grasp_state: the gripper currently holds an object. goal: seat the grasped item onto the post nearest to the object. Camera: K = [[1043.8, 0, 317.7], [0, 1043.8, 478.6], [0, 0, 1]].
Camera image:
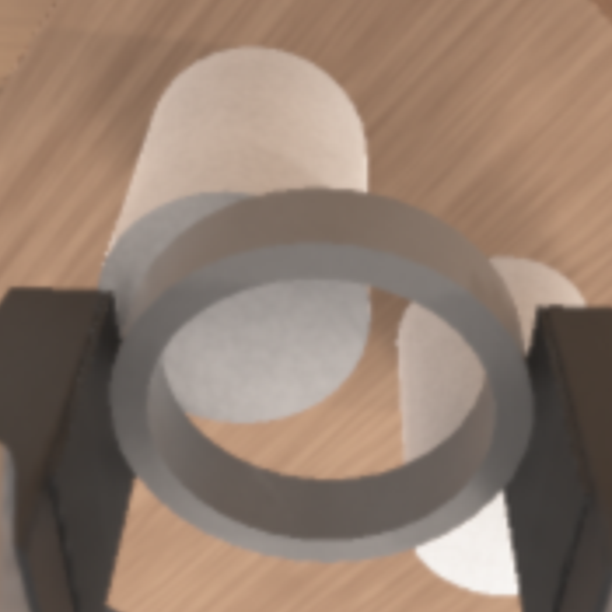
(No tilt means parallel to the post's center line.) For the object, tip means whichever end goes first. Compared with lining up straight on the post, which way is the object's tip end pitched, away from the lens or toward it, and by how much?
Toward the lens, 3°
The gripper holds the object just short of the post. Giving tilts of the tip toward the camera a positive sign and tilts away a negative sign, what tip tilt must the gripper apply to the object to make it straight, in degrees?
-3°
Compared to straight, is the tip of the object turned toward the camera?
Yes
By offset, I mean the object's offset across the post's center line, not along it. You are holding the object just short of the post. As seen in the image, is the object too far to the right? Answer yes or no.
Yes
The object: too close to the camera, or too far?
Too far
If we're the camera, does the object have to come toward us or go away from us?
toward us
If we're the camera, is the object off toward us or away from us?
away from us
